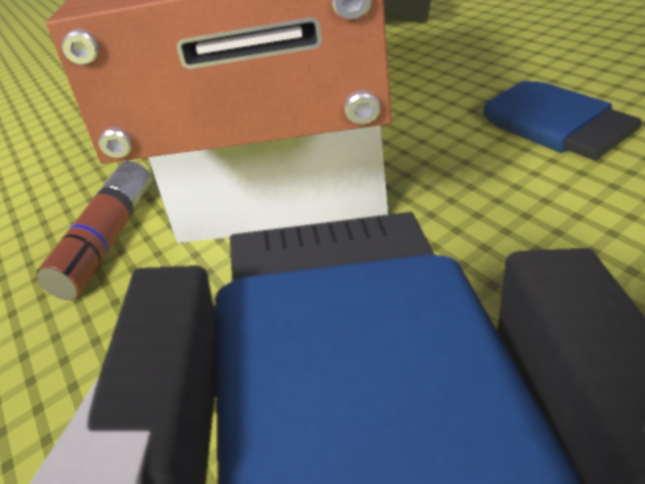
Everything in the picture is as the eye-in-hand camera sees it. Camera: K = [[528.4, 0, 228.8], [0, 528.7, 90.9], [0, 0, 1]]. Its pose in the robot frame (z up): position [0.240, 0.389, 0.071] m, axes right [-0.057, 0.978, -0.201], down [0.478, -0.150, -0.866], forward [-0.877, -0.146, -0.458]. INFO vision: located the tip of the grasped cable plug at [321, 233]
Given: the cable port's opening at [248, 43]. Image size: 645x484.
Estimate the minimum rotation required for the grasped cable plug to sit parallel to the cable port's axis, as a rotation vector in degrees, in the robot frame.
[0, 0, -5]
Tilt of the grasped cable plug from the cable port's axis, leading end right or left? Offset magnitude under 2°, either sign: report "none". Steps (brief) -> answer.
Leading end at [321, 233]
20 mm back along its center line: [359, 374]
If it were straight, that would be at [340, 376]
The difference has a component of 19.4 px right
At about 10.22 px/mm, that's 19.4 / 10.22 = 1.9 mm
Its rear end leans asin(1.9 / 20) = 5° that way, so its leading end points left
Answer: left
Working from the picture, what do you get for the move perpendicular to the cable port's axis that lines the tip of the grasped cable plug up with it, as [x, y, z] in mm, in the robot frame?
[0.0, -8.3, 13.5]
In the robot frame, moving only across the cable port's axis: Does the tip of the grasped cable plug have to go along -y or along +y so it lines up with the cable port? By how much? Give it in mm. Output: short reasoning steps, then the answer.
Move right ≈ -9.8 mm, along [0.00, 0.99, -0.12]
Move to the far side ≈ -12.4 mm, along [0.00, -0.12, -0.99]
y: -9.8 × 0.99 + -12.4 × -0.12 = -8.2 mm
Answer: 8.2 mm -y
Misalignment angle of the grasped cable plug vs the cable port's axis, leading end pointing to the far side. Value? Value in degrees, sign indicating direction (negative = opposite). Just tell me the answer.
+1
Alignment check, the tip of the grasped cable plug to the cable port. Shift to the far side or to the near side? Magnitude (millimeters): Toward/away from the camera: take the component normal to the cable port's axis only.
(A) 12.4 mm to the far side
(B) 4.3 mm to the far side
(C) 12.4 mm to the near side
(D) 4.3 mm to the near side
C
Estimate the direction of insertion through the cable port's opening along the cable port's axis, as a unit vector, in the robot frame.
[-1.00, 0.00, 0.00]
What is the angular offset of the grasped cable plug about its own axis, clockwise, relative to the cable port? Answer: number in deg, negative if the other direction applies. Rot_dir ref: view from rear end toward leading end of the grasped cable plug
+4
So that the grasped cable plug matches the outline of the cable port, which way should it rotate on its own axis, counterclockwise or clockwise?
counterclockwise
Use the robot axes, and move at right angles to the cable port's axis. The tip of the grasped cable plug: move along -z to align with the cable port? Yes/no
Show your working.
Move right ≈ -9.8 mm, along [0.00, 0.99, -0.12]
Move to the far side ≈ -12.4 mm, along [0.00, -0.12, -0.99]
z: -9.8 × -0.12 + -12.4 × -0.99 = 13.5 mm
Answer: no
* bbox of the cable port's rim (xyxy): [179, 20, 318, 65]
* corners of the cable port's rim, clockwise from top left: [179, 43], [314, 20], [318, 44], [185, 65]
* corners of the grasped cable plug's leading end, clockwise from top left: [228, 232], [413, 209], [412, 233], [232, 255]
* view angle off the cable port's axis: 23°
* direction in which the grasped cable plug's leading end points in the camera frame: [-0.04, -0.46, 0.89]
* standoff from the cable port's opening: 35.8 mm
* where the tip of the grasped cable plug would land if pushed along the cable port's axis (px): [303, 100]
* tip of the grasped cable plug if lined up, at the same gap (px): [241, 159]
